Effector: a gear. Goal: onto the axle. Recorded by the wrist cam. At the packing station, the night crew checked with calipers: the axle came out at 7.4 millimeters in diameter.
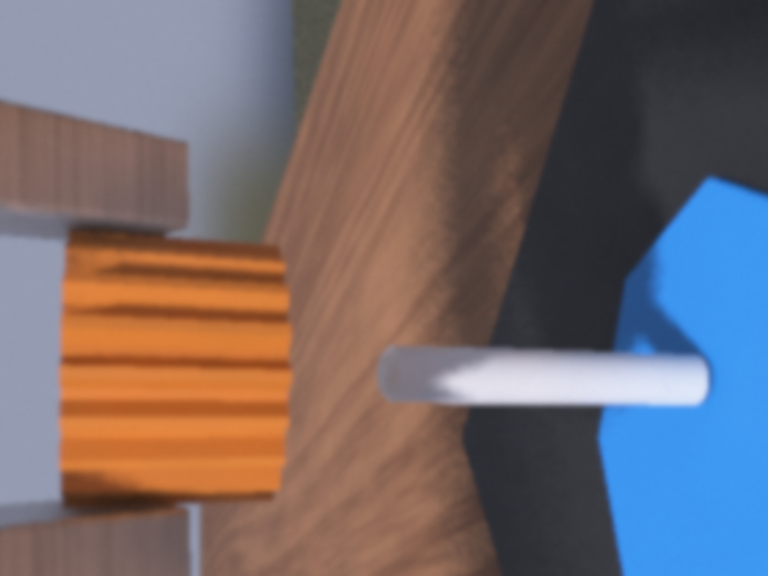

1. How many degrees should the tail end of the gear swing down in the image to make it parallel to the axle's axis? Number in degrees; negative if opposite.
0
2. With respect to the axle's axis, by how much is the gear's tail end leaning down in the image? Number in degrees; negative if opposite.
0
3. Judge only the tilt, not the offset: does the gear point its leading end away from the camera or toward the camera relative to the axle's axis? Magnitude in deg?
0 deg
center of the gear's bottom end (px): (271, 372)
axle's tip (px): (381, 373)
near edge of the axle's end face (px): (386, 373)
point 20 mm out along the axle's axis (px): (209, 370)
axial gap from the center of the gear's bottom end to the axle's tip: 13.5 mm
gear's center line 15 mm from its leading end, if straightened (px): (128, 369)
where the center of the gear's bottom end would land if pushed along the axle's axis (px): (387, 374)
